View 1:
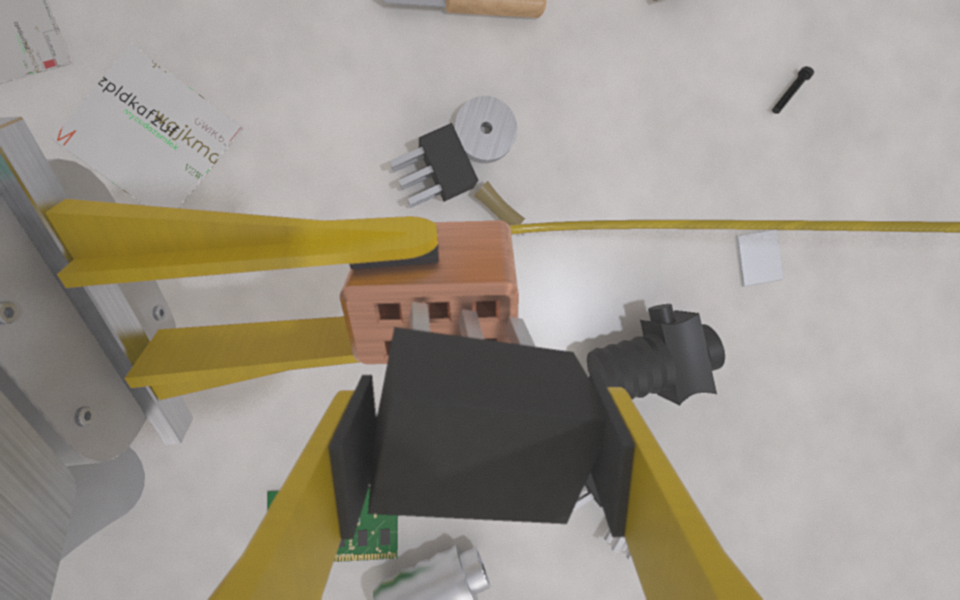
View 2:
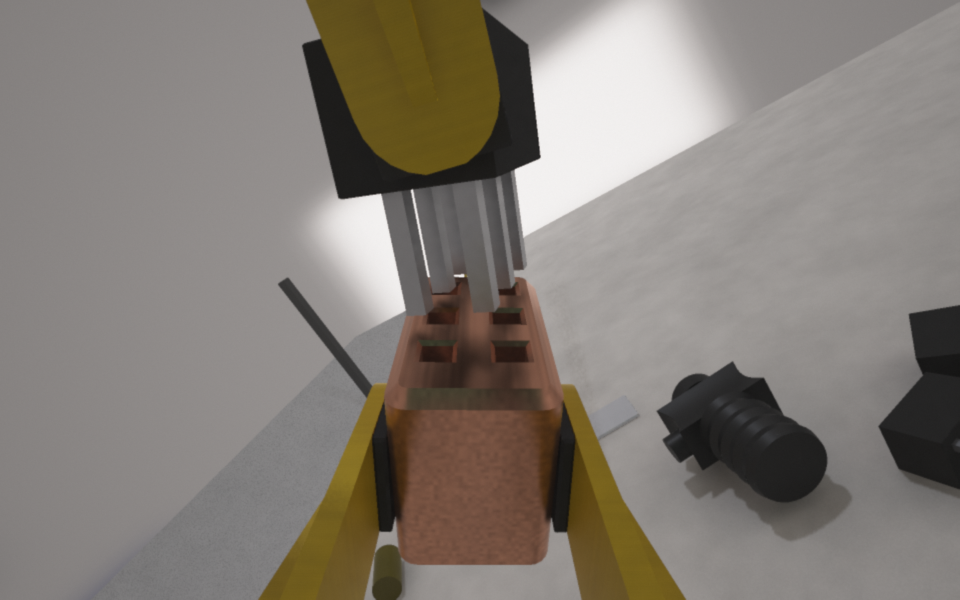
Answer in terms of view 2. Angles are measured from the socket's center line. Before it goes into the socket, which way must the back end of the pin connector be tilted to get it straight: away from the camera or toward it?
The back end must be tilted 8° toward the camera.
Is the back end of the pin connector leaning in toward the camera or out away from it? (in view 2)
away
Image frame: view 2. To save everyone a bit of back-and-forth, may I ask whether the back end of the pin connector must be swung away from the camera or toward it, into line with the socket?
Toward
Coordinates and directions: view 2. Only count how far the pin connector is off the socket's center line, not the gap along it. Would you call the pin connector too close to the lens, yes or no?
No
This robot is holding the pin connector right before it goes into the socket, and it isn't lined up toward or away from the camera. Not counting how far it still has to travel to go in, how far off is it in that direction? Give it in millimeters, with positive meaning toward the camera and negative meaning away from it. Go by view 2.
-5.8 mm
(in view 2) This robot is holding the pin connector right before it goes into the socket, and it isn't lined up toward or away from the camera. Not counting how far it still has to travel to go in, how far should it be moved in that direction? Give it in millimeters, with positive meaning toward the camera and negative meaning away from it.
+5.8 mm
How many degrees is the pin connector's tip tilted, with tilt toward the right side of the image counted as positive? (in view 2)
9°
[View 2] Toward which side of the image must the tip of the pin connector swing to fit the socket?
Left
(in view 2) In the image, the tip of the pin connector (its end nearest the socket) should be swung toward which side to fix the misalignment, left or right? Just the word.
left
